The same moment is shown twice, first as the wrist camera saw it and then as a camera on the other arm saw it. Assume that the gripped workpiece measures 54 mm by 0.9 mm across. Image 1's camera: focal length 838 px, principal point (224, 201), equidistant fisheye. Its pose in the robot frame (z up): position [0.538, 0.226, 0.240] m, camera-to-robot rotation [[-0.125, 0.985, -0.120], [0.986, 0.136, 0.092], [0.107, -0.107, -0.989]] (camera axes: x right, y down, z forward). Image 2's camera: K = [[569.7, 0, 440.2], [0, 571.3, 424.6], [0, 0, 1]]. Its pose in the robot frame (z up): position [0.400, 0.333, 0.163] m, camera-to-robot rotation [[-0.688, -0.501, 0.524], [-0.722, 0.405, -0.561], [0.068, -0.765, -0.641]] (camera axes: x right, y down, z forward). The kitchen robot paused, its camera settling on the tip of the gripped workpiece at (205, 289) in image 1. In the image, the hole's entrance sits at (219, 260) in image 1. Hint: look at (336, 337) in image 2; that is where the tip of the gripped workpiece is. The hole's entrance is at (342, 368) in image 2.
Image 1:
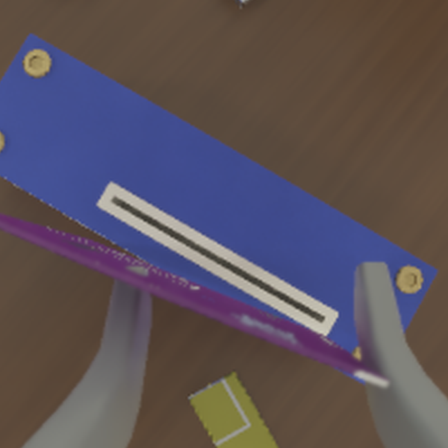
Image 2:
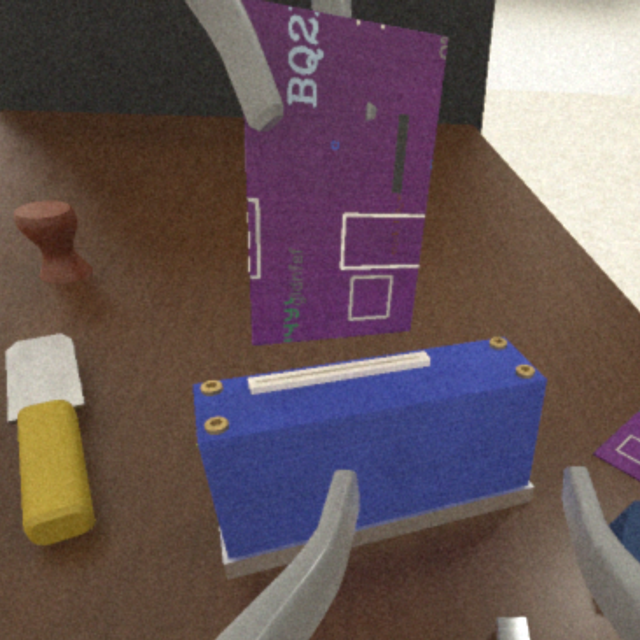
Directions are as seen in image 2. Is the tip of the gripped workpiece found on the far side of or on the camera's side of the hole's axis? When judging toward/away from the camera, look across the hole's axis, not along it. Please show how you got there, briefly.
Tip at (336, 337), hole at (342, 368)
Gap along the axis ≈ 7.9 mm
Pushed straight in, it lands at (338, 358)
Its miss has a component of 10.3 px away from the camera
Scale that way ≈ 1.52 px/mm
Offset = 10.3 / 1.52 = 6.8 mm
=> Far side
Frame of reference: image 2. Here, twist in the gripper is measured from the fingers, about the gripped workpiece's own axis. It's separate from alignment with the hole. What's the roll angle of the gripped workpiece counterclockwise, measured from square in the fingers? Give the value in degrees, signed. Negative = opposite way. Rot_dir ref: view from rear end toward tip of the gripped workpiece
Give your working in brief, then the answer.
Across its tip, its midline runs from (257, 345) to (406, 331)
Square in the fingers, that would run from (273, 359) to (388, 319)
So it's rolled about 23° clockwise
=> -23
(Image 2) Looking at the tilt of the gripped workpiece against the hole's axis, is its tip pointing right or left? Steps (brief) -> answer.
Tip at (336, 337)
50 mm back along its center line: (345, 174)
If it were straight, that would be at (324, 174)
The difference has a component of 20.8 px right
At about 3.65 px/mm, that's 20.8 / 3.65 = 5.7 mm
Its rear end leans asin(5.7 / 50) = 7° that way, so its tip points left
=> Left
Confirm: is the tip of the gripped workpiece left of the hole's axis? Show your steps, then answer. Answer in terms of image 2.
Tip at (336, 337), hole at (342, 368)
Gap along the axis ≈ 7.9 mm
Pushed straight in, it lands at (338, 358)
Its miss has a component of 4.1 px left
Scale that way ≈ 3.06 px/mm
Offset = 4.1 / 3.06 = 1.3 mm
=> Yes
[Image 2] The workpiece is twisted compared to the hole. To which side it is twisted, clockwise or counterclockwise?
Counterclockwise
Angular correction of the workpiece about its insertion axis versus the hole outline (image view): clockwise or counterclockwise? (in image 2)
clockwise
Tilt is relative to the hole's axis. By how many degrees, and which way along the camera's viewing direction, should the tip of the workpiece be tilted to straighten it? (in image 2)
2° away from the camera
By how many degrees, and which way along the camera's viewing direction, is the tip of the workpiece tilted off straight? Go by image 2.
2° toward the camera
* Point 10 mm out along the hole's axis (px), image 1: (222, 261)
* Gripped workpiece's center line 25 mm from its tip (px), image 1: (197, 290)
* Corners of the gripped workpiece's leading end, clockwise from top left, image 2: (256, 344), (405, 330), (406, 331), (257, 345)
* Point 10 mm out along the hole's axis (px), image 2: (340, 341)
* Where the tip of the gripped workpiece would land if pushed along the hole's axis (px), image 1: (203, 287)
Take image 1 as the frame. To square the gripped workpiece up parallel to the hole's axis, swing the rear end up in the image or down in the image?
Down
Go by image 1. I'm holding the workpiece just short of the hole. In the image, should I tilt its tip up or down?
Up
